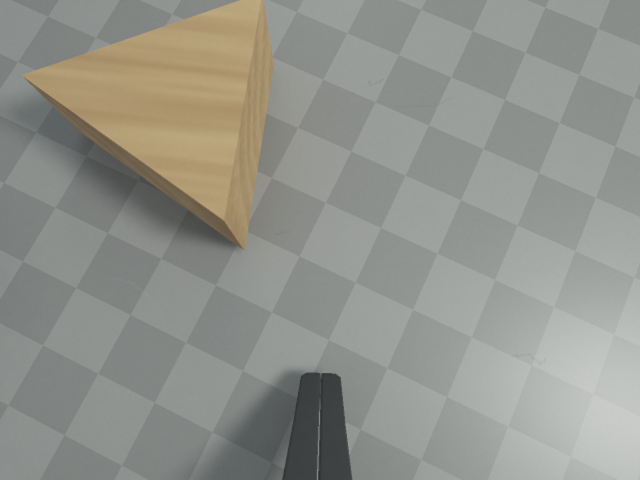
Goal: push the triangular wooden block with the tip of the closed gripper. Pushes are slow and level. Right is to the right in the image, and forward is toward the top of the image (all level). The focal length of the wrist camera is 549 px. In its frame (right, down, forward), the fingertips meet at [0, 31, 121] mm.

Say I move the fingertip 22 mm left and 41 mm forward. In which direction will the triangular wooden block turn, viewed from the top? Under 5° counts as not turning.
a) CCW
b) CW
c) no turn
c
